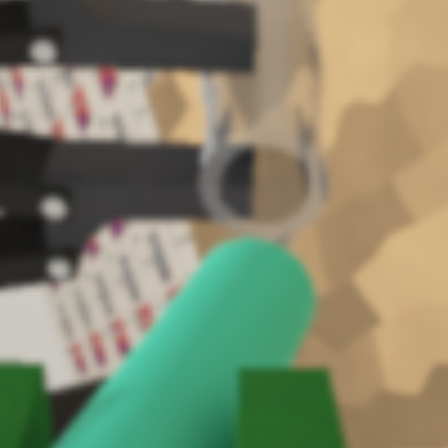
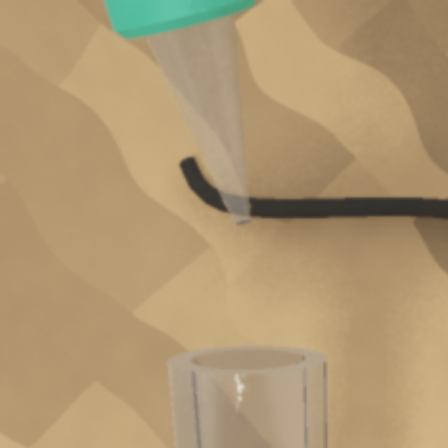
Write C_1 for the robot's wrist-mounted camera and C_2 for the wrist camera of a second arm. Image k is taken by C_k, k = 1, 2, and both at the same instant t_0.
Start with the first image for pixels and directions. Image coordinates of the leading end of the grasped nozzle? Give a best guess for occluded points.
(289, 238)
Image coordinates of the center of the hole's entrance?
(264, 185)
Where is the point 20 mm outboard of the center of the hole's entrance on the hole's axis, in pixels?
(265, 246)
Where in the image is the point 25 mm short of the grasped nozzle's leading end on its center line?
(253, 297)
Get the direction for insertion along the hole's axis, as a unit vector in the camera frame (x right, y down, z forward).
[0.00, -0.36, 0.93]
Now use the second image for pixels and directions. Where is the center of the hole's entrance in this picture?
(248, 358)
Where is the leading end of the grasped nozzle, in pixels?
(242, 222)
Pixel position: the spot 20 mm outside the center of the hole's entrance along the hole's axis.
(240, 206)
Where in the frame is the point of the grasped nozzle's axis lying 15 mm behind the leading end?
(210, 101)
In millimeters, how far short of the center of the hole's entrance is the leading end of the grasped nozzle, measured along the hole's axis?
17.9 mm
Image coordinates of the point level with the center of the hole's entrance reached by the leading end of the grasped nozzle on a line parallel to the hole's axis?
(249, 353)
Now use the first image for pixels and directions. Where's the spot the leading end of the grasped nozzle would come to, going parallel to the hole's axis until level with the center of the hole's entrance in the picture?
(287, 184)
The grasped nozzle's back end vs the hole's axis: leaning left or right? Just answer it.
left
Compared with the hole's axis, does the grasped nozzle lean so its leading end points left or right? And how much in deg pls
13° right
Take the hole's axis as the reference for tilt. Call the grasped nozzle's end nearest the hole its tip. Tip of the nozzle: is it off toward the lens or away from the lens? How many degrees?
Away from the lens, 12°
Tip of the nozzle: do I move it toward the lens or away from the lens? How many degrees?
Toward the lens, 12°
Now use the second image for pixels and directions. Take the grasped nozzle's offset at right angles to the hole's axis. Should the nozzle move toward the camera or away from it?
toward
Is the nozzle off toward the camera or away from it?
away
